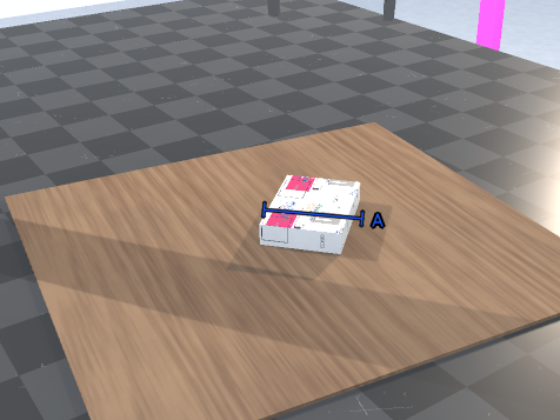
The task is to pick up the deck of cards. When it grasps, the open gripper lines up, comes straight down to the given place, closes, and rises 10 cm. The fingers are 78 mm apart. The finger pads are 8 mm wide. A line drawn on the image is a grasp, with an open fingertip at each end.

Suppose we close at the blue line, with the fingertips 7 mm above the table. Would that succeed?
Yes.
